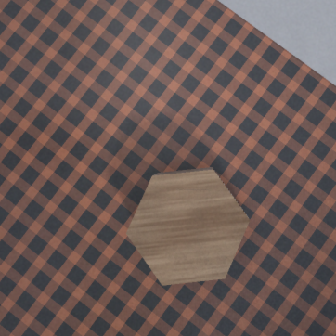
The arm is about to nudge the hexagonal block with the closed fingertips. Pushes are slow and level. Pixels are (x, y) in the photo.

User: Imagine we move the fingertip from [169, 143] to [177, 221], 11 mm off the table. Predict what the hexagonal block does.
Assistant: It slides, and turns counterclockwise by about 15° (seen from above).
